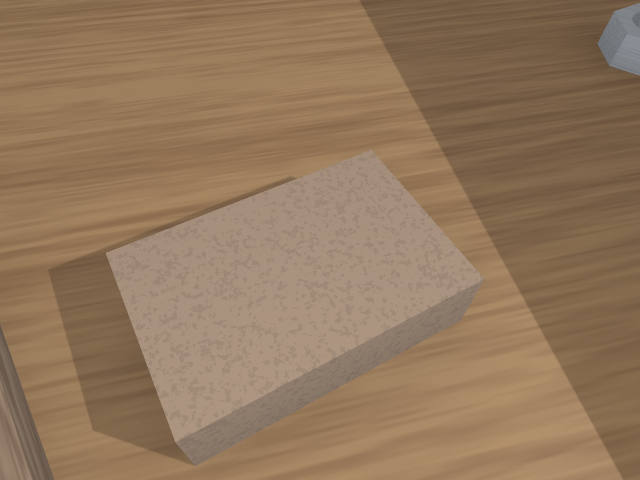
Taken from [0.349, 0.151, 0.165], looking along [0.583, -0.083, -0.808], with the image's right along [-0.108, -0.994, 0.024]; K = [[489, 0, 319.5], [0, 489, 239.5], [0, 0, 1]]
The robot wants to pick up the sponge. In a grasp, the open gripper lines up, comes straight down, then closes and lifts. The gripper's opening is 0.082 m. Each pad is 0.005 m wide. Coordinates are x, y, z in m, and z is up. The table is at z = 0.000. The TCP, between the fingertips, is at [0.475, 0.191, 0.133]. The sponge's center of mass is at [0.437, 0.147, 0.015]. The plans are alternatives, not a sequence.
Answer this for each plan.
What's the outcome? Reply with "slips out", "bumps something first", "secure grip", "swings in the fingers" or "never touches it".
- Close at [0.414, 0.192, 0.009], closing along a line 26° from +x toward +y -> secure grip
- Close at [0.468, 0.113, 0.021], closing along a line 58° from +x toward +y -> slips out
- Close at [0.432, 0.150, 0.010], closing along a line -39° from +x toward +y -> bumps something first
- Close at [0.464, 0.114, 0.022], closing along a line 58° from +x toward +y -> slips out
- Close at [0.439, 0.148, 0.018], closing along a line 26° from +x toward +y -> secure grip
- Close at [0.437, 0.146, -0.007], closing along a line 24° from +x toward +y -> bumps something first
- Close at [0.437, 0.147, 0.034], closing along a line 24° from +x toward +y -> never touches it
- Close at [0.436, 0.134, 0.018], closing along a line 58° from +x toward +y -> bumps something first
